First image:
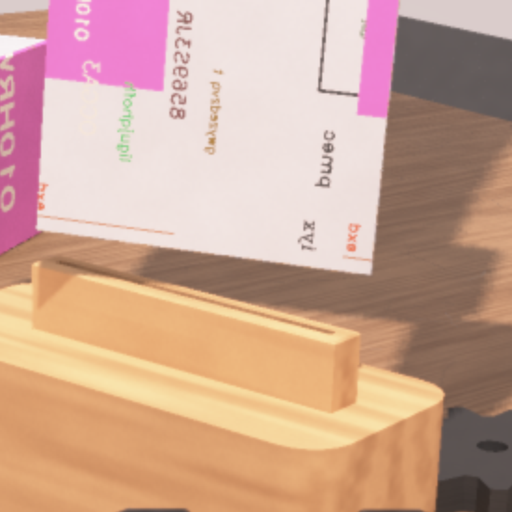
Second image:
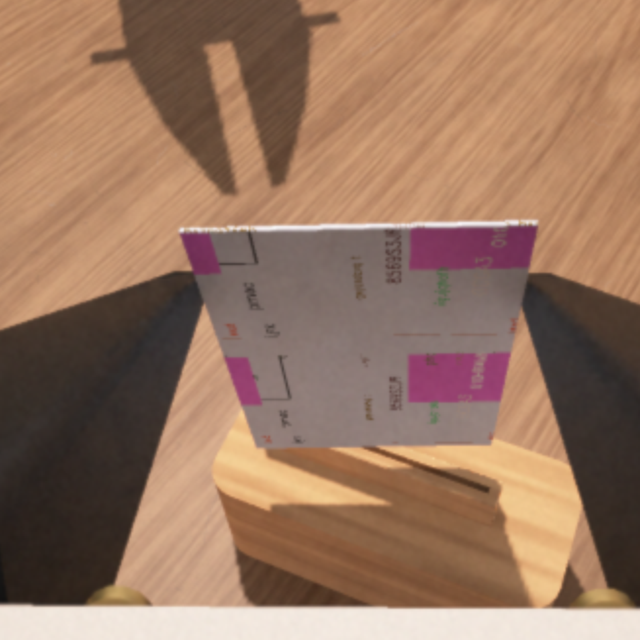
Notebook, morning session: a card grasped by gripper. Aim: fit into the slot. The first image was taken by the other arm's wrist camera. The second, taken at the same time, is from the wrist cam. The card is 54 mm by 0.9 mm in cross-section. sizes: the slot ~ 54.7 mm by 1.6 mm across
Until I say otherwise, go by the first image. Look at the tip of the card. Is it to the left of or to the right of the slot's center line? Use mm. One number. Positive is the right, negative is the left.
2
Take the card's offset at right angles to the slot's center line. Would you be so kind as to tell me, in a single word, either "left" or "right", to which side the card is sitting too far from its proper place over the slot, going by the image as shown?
right
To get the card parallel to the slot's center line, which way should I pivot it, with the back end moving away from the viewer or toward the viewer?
toward
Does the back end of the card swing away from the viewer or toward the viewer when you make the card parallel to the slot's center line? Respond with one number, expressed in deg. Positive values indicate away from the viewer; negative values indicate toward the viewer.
-5
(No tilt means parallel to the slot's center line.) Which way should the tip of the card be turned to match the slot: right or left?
Right
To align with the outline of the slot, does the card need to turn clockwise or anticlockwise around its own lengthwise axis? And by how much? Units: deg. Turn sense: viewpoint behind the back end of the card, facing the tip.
clockwise, 22°
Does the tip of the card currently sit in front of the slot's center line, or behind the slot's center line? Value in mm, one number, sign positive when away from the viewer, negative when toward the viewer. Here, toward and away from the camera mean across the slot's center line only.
2
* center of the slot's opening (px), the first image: (189, 295)
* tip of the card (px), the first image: (201, 252)
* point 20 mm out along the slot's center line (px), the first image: (192, 169)
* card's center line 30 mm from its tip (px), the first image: (216, 56)
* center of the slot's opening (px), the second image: (378, 450)
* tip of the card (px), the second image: (373, 445)
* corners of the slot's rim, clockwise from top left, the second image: (277, 411), (487, 486), (485, 492), (275, 417)
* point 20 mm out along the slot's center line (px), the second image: (378, 408)
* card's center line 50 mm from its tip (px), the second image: (365, 341)
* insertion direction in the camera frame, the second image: [0.01, 0.63, 0.78]
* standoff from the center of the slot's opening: 7 mm
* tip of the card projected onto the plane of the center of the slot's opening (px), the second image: (373, 458)
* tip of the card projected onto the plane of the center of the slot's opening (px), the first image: (199, 293)
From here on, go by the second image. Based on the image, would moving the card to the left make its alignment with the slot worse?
Yes
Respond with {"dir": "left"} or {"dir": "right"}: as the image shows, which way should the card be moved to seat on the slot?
{"dir": "right"}
